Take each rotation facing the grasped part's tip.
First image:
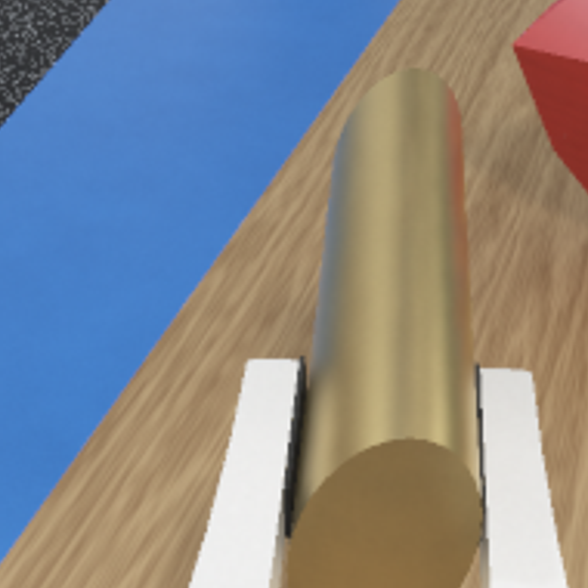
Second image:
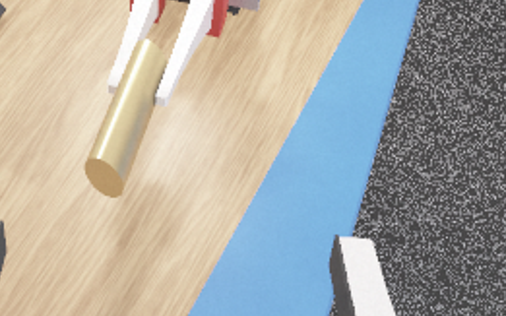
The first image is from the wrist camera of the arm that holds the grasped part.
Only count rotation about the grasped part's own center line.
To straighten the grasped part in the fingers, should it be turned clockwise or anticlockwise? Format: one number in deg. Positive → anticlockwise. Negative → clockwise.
-14
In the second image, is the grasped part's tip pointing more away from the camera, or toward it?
Toward
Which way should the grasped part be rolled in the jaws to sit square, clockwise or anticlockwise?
Clockwise
